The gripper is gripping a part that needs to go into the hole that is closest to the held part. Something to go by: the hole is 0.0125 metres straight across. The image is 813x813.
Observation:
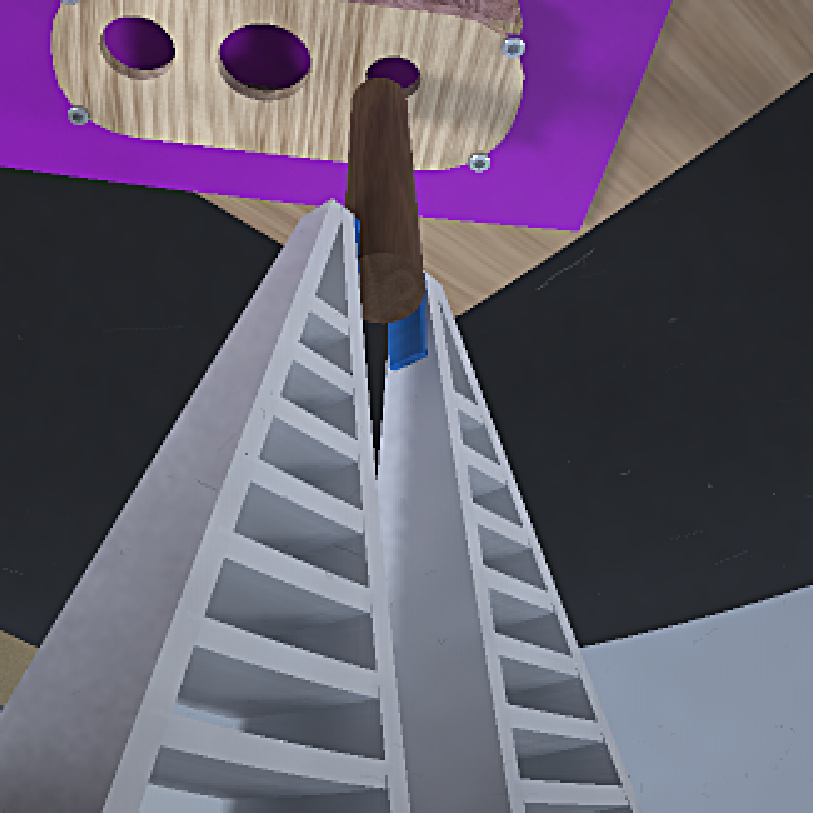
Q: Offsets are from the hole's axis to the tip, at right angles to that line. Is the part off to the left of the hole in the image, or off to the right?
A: It's off to the left.

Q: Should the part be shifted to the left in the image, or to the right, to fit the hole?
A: It should be shifted to the right.

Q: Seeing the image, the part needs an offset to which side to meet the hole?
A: The right

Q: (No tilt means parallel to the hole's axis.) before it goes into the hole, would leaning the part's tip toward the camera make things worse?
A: no

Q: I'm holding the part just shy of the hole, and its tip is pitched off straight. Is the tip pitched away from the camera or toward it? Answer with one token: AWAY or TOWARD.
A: AWAY

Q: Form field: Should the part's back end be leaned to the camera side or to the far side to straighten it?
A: The back end should be leaned 18° to the far side.
